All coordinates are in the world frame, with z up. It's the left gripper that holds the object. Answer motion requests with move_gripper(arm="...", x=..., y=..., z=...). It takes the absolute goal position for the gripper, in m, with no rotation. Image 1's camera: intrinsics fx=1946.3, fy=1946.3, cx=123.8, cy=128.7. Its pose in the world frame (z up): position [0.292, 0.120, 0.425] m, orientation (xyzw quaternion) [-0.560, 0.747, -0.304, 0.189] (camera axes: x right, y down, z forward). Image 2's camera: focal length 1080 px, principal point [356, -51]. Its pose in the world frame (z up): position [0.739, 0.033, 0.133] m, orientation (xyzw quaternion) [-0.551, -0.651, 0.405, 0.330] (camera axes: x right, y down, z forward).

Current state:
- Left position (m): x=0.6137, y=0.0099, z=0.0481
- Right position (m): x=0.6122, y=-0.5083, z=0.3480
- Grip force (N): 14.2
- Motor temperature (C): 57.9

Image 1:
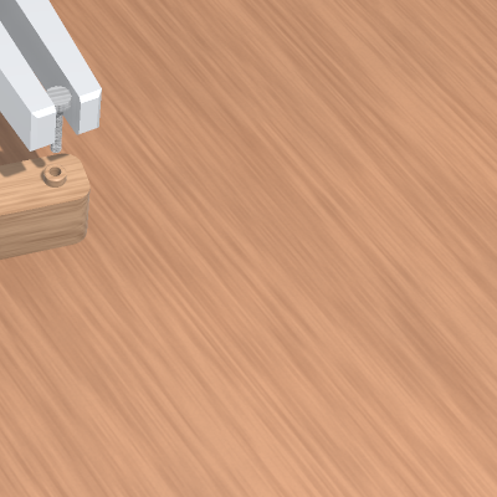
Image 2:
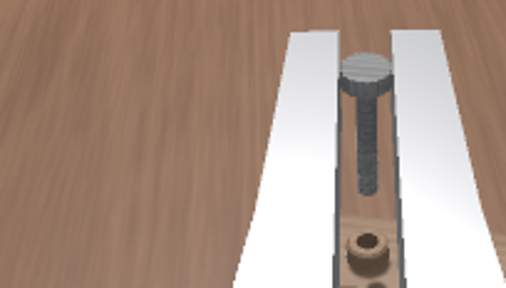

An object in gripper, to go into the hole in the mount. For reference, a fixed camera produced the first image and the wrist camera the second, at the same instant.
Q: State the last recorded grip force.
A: 14.2 N

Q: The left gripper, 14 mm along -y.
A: move_gripper(arm="left", x=0.6137, y=-0.0041, z=0.0481)

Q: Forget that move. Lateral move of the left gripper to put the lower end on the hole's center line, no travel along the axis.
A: move_gripper(arm="left", x=0.6138, y=0.0098, z=0.0481)
